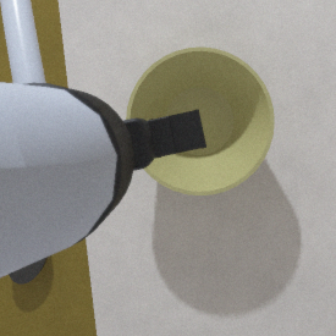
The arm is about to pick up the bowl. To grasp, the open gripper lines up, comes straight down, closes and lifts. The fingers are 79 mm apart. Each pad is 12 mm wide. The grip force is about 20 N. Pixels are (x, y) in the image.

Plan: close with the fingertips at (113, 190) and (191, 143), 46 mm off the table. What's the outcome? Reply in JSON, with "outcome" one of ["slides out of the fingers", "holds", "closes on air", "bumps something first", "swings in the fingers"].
{"outcome": "swings in the fingers"}
